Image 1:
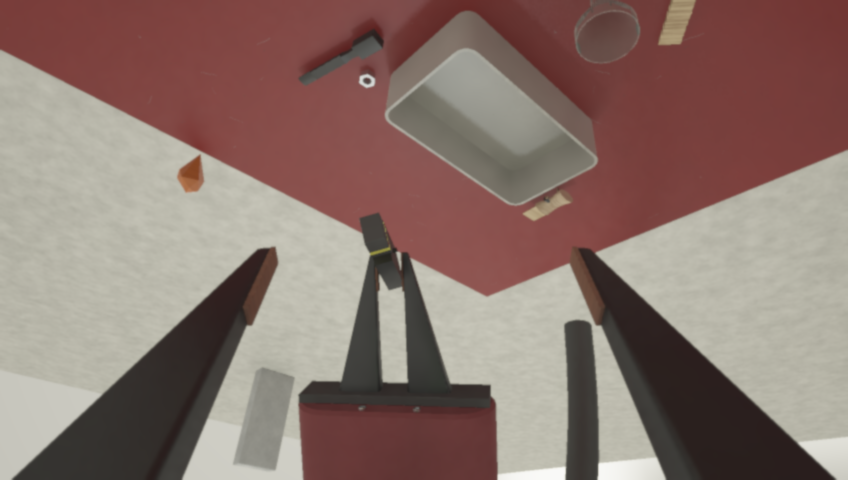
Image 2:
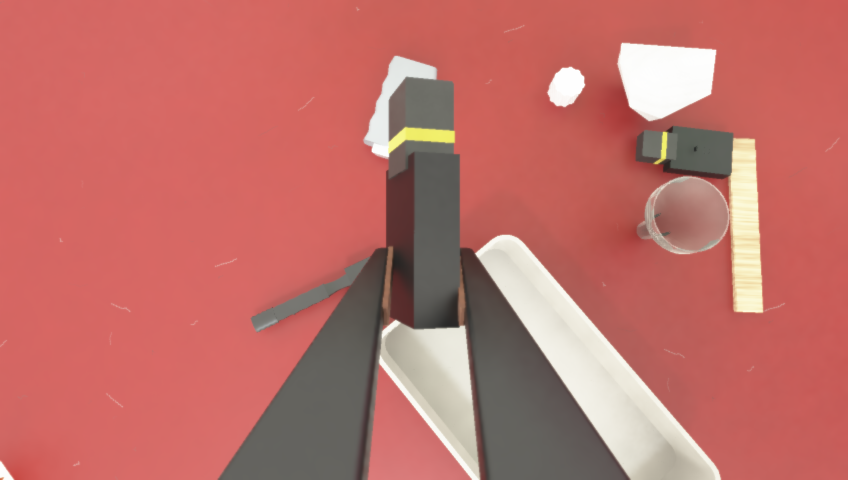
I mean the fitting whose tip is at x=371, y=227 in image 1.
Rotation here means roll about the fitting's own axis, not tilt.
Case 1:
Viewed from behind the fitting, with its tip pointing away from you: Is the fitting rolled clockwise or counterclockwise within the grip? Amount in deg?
clockwise, 17 deg
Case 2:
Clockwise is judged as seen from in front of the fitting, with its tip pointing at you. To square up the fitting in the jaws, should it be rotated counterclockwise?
no
